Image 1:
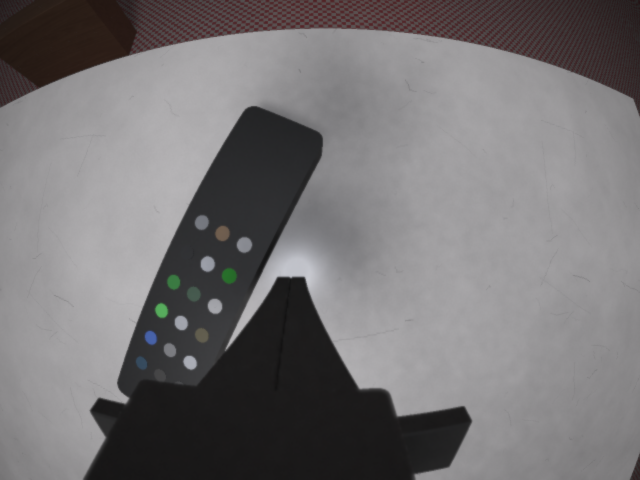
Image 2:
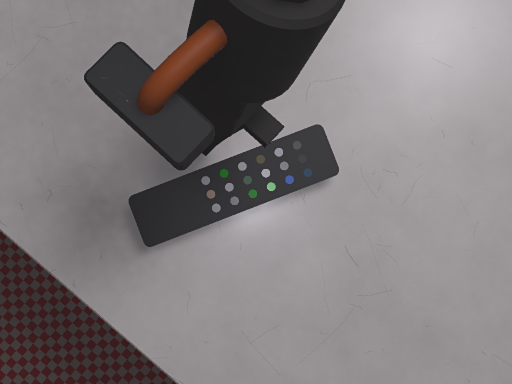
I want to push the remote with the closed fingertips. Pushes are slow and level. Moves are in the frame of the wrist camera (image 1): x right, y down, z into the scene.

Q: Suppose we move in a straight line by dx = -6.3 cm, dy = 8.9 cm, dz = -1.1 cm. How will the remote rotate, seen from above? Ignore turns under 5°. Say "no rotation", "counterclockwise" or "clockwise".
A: no rotation

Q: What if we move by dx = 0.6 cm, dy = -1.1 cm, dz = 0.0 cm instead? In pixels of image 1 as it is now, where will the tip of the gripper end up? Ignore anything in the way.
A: (303, 259)
